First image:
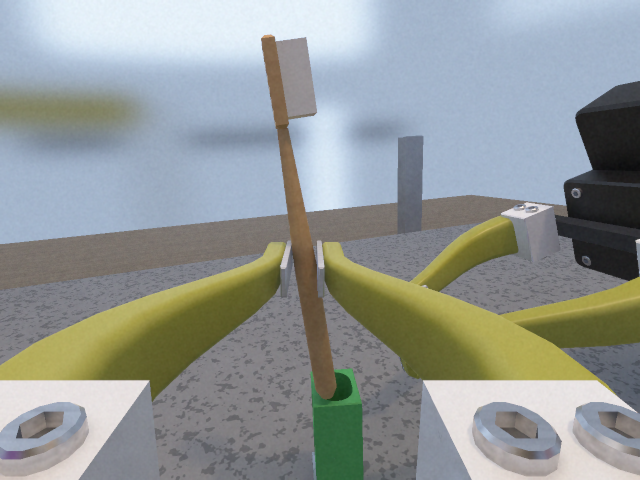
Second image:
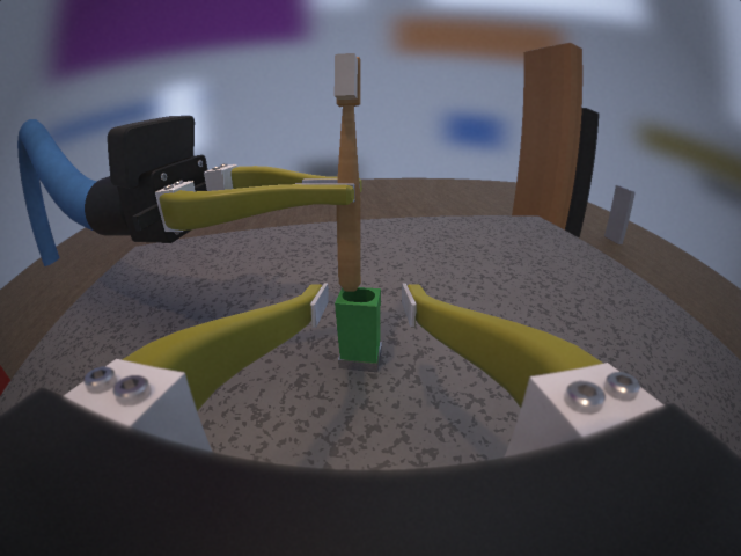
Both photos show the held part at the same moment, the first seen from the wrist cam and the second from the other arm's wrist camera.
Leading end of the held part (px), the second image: x=349, y=289
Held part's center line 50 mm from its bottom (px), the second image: x=348, y=196
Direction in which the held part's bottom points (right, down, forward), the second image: [-0.01, 0.92, 0.39]
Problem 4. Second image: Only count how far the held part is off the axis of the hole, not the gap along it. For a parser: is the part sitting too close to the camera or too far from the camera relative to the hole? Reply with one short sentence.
It is too far from the camera.
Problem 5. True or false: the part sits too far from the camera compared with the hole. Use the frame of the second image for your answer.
True
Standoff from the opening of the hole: 1 mm
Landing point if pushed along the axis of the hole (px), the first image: x=326, y=395
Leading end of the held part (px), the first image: x=326, y=392
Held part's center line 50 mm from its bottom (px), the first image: x=305, y=265
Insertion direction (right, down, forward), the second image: [0.01, 0.87, 0.49]
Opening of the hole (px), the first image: x=334, y=385
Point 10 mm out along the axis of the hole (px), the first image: x=333, y=362
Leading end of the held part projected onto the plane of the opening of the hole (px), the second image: x=350, y=291
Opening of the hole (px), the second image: x=358, y=295
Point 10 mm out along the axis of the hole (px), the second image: x=358, y=278
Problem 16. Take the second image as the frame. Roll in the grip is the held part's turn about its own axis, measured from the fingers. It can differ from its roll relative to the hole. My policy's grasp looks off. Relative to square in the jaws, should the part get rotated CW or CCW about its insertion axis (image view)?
CW
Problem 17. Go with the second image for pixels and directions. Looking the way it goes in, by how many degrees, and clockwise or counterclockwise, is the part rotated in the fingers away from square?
It's rotated 6° counterclockwise away from square.
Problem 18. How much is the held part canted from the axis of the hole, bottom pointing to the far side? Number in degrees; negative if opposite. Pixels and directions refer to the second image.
-6
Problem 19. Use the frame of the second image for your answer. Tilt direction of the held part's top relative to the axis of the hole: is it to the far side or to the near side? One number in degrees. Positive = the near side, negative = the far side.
-6
